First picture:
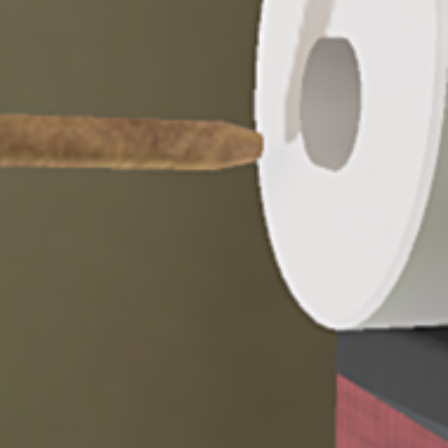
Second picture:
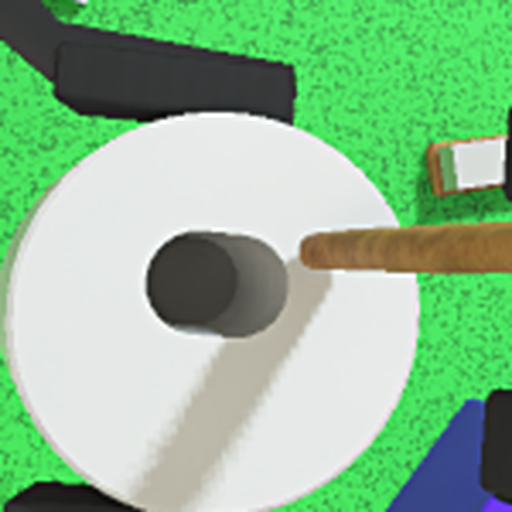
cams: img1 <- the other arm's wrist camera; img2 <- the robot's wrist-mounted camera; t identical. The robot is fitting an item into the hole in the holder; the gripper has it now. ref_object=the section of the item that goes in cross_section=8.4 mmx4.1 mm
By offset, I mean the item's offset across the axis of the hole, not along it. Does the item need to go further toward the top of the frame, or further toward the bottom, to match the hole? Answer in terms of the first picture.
Further toward the top

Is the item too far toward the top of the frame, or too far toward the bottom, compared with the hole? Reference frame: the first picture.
Too far toward the bottom

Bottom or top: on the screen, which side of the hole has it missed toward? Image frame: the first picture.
bottom

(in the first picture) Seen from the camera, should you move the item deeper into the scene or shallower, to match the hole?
Shallower

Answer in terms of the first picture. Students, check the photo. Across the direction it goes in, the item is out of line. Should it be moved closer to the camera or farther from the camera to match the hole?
Closer

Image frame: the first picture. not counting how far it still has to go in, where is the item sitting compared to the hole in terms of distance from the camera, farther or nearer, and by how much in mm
farther, 11.6 mm

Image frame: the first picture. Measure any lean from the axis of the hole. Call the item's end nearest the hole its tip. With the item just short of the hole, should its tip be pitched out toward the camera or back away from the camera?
Back away from the camera

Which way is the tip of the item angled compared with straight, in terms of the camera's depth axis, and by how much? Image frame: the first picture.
Toward the camera, 2°

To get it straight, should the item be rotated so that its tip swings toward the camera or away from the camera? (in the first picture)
Away from the camera
